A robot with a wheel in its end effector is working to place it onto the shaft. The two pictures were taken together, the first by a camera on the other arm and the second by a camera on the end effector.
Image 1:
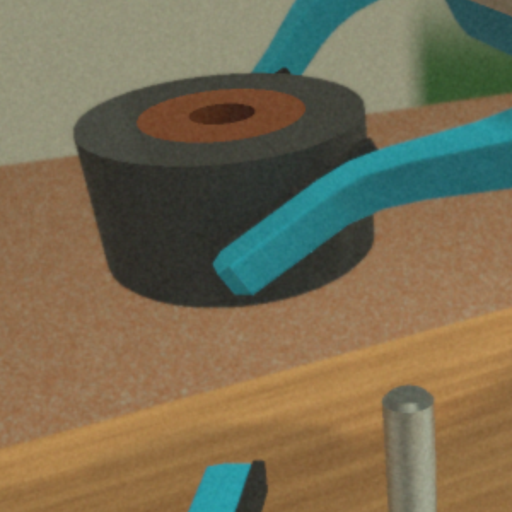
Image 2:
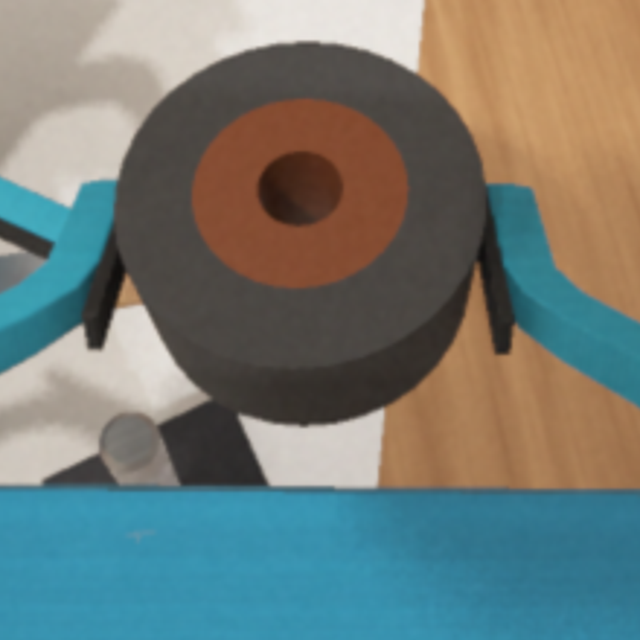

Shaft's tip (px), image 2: (128, 439)
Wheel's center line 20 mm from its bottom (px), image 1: (224, 124)

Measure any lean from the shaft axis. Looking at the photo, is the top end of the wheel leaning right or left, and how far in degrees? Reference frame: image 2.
Left, 5.0°

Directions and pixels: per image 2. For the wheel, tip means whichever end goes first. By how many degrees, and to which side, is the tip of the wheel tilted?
5.0° to the right
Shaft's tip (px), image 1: (407, 394)
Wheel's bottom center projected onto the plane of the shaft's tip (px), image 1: (258, 356)
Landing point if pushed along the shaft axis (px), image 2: (304, 316)
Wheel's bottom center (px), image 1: (244, 246)
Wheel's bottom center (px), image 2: (310, 267)
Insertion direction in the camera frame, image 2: [-0.08, 0.50, 0.86]

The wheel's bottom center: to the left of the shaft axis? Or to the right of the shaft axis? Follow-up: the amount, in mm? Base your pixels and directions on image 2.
Right, 27 mm

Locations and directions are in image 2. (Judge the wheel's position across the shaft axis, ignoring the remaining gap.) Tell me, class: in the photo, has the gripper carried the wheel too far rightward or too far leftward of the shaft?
It has carried it too far rightward.

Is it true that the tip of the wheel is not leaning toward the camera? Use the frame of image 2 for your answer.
No
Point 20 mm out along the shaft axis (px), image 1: (403, 276)
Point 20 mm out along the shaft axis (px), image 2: (109, 403)
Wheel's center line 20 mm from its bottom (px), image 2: (301, 194)

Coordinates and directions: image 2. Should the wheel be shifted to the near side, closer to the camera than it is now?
Yes

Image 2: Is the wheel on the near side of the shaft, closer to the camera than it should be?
No
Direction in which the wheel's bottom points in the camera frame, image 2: [0.02, 0.54, 0.84]

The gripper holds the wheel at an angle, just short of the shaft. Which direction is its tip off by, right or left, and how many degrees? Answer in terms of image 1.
Right, 1.6 degrees
